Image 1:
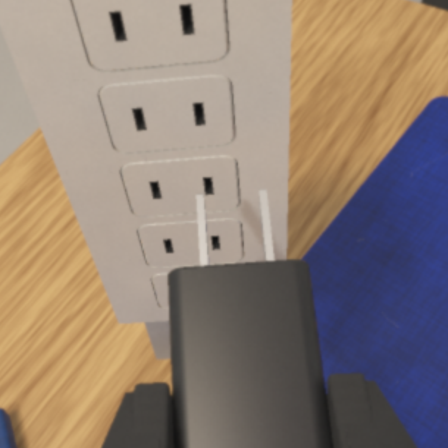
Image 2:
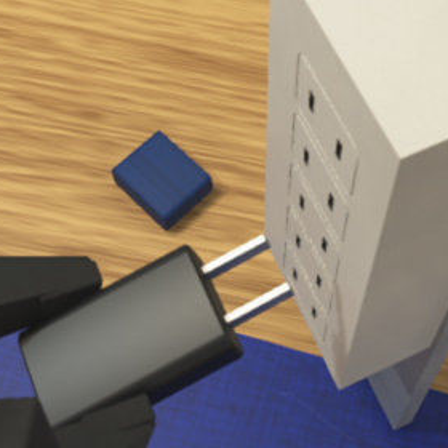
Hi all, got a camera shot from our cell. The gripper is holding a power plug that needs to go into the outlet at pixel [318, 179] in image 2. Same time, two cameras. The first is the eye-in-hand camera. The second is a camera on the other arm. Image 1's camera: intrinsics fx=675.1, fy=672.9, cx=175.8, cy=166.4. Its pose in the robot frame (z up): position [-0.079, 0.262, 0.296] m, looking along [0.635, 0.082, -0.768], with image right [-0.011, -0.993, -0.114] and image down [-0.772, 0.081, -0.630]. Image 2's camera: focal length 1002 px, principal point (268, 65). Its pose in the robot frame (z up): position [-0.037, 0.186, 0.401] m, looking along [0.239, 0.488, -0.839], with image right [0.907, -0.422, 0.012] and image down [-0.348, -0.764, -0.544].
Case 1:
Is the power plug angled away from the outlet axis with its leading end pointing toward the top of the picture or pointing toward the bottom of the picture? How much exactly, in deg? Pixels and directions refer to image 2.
Up, 5°
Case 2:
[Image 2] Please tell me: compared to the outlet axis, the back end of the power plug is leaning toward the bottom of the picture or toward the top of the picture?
Down
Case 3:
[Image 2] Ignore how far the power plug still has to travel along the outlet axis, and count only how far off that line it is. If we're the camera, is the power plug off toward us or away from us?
away from us
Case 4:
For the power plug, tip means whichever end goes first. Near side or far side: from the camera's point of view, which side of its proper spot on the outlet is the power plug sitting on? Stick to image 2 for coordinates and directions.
Far side
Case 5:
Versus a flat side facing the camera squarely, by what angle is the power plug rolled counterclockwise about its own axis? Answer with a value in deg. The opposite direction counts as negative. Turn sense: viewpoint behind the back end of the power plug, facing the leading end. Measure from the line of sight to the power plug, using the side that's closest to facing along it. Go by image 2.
+19
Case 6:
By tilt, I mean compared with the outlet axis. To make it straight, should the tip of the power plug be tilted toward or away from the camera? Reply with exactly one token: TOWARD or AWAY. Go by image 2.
AWAY
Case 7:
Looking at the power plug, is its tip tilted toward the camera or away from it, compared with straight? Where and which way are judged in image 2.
toward
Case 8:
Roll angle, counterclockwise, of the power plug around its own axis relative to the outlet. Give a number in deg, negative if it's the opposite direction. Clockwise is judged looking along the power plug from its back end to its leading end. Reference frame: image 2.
0
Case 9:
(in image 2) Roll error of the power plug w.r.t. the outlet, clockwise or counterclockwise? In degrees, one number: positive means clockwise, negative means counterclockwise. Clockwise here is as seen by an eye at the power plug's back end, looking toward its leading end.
0
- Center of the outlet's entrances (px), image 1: (169, 116)
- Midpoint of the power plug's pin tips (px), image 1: (231, 196)
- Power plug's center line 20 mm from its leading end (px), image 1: (239, 291)
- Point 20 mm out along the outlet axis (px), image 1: (169, 192)
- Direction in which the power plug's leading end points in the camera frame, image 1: [-0.04, -0.90, 0.44]
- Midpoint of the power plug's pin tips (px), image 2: (279, 264)
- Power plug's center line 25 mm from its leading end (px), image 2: (183, 316)
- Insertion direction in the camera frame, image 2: [0.91, -0.35, 0.24]
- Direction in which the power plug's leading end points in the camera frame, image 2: [0.88, -0.47, 0.04]
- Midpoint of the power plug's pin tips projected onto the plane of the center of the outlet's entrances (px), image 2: (338, 238)
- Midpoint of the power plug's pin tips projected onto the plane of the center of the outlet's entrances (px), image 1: (227, 141)
